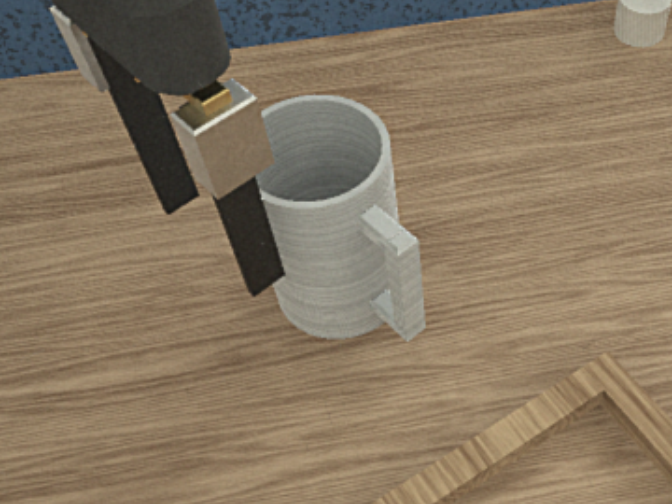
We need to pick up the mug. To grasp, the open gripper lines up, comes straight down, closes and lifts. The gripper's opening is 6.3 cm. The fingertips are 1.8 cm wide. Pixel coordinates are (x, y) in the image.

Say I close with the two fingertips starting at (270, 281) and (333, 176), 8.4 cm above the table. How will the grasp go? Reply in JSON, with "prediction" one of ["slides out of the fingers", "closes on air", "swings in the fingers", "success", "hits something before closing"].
{"prediction": "success"}
